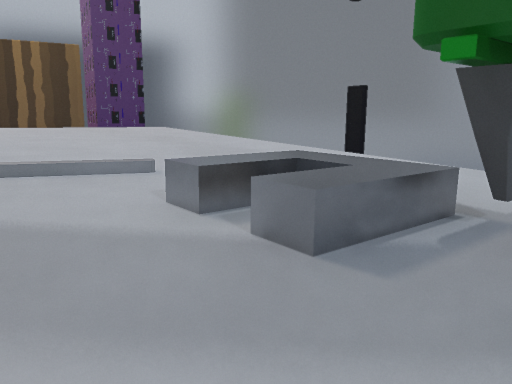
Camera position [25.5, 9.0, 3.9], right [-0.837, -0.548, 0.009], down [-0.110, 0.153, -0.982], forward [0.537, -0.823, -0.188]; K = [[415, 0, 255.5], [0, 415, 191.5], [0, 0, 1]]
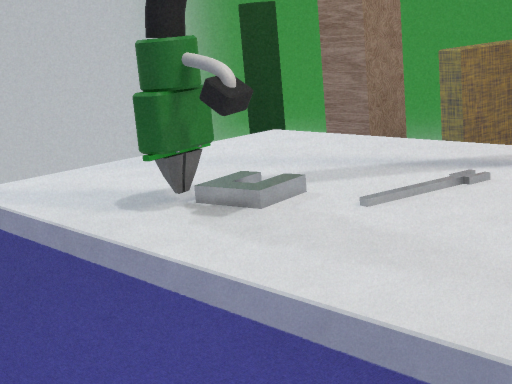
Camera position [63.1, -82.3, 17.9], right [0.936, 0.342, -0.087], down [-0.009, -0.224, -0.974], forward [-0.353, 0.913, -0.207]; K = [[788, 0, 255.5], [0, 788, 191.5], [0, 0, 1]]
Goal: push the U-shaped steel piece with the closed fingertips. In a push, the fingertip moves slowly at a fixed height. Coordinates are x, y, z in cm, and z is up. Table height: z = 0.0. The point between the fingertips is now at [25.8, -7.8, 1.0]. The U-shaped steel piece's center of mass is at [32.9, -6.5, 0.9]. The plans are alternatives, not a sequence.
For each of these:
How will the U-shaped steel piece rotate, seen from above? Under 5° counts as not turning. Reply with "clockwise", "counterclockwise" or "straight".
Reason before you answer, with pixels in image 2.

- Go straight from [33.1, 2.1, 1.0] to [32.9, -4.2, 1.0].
Center of mass: [248, 189]
Path: [276, 172] to [255, 184]
Looking along the push, its line passes 0.1 cm right of the center of mass.
That leaves almost no lever to turn it.
Answer: straight

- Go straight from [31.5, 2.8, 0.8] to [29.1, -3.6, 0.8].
Center of mass: [248, 189]
Path: [264, 173] to [225, 185]
Looking along the push, its line passes 4.6 cm right of the center of mass.
Pushing on the right turns it counterclockwise.
Answer: counterclockwise
